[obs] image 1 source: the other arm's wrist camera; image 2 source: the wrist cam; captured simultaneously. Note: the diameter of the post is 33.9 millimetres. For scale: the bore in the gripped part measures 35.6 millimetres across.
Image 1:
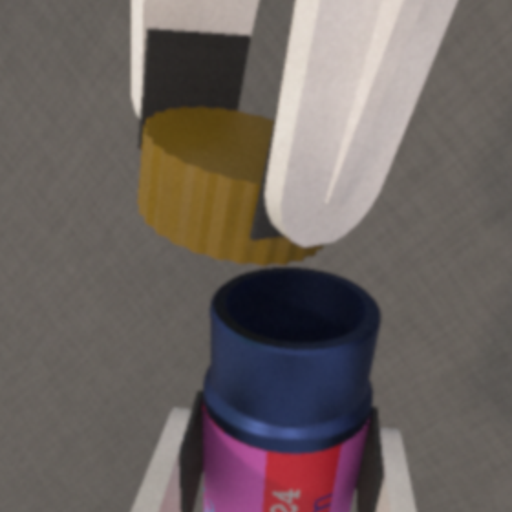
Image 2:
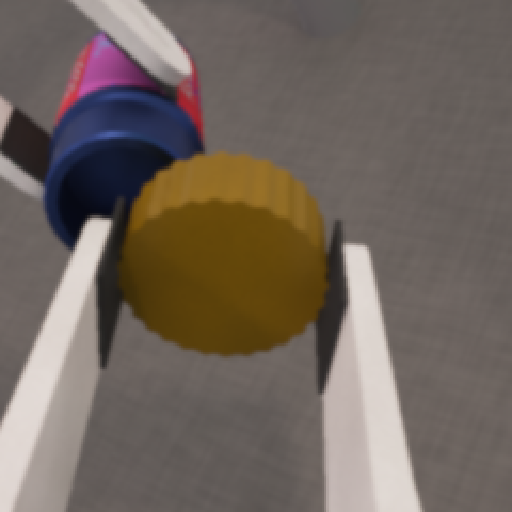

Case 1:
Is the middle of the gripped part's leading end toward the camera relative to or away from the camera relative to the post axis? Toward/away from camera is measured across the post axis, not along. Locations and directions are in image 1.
away
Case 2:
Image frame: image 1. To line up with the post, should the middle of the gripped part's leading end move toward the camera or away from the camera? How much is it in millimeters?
toward, 17.2 mm
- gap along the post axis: 10.1 mm
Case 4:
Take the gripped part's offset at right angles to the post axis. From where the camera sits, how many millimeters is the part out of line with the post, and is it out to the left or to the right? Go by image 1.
13.6 mm, to the left
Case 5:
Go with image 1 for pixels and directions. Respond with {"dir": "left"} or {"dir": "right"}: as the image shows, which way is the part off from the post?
{"dir": "left"}
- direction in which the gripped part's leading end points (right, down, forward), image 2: [0.11, -0.64, 0.76]
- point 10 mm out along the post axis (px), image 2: (119, 230)
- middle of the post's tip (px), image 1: (295, 304)
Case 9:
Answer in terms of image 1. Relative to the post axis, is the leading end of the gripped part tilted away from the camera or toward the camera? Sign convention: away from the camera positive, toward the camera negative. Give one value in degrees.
1
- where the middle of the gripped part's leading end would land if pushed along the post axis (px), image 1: (232, 262)
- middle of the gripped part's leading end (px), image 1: (233, 217)
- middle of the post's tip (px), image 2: (122, 206)
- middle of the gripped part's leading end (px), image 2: (226, 235)
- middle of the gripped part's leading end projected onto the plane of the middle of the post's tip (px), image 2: (223, 210)
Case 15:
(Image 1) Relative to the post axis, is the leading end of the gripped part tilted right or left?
left
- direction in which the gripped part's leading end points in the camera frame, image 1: [-0.18, 0.73, 0.65]
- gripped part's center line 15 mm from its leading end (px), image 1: (247, 143)
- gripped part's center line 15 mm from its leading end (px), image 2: (221, 284)
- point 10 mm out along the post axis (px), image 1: (300, 257)
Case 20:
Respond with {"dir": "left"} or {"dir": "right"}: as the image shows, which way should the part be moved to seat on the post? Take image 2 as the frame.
{"dir": "left"}
